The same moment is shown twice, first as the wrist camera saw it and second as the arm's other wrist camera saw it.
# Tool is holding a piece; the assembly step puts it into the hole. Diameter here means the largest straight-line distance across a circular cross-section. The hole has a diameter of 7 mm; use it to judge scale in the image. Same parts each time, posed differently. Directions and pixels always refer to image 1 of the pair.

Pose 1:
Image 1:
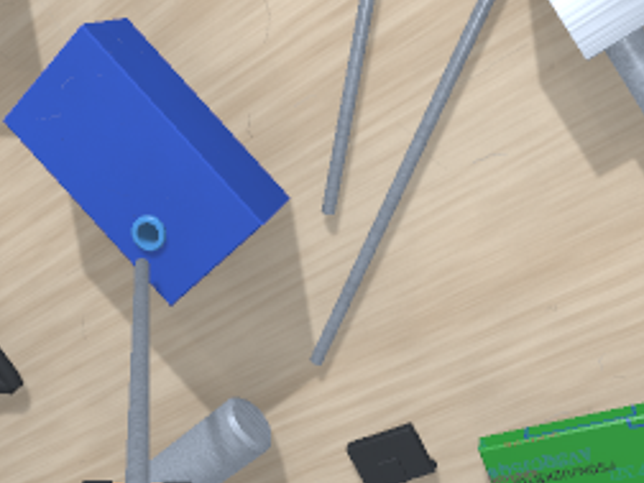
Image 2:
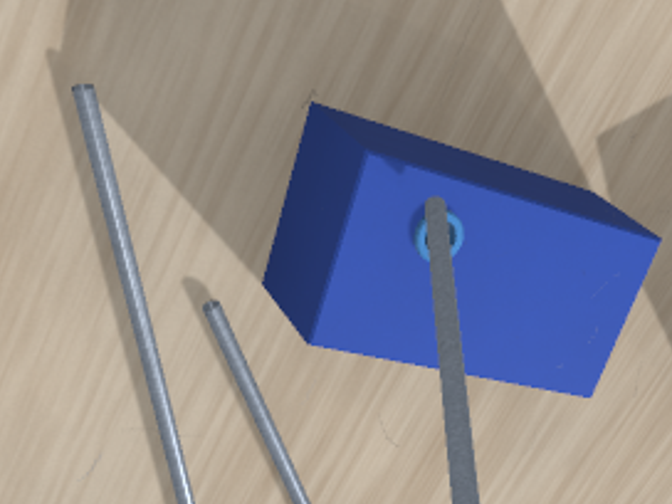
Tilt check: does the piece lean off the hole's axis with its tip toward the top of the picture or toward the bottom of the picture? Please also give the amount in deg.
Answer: 0 deg

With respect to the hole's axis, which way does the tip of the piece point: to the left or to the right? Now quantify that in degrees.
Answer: 22 deg left

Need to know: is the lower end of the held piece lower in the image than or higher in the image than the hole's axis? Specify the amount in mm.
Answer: 8.5 mm lower

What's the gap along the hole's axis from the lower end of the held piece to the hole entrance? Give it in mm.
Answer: 3.5 mm

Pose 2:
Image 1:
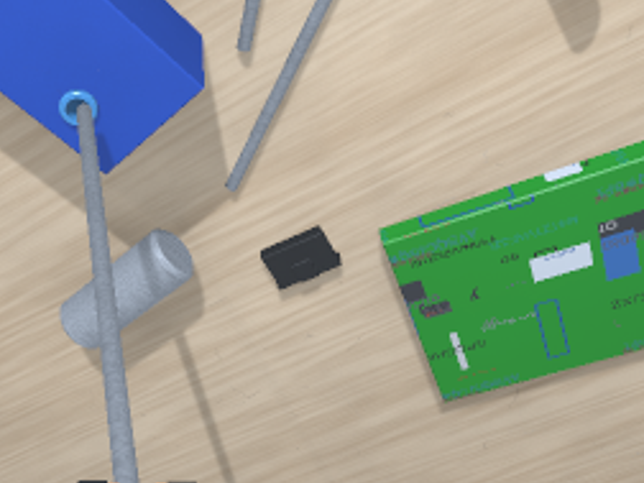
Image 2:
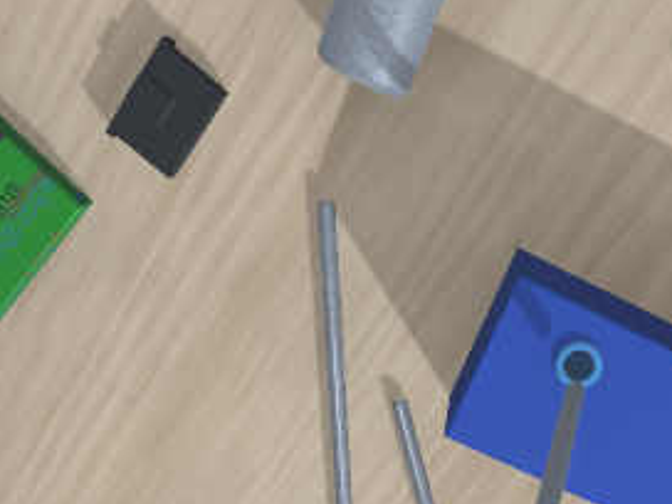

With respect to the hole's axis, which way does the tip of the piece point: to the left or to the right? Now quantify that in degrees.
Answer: 8 deg left

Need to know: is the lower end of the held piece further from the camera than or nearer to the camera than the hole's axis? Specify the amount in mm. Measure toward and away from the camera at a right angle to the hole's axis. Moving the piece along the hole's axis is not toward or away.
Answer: 3.6 mm nearer

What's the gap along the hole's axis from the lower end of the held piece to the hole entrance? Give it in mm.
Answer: 5.9 mm

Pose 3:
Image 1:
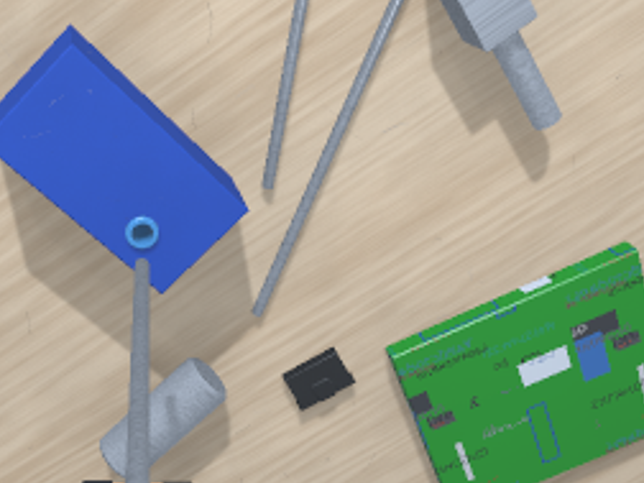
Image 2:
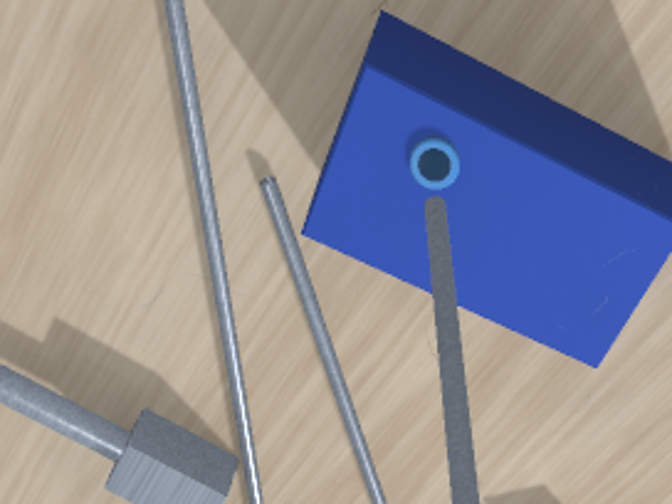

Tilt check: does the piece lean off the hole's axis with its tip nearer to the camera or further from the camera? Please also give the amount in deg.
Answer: 7 deg further

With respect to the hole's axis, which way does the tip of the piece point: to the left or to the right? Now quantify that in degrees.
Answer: 4 deg right

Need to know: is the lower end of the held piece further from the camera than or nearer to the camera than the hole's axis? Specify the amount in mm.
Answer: 0.3 mm further

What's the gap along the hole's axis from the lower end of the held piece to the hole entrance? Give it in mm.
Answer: 21.8 mm
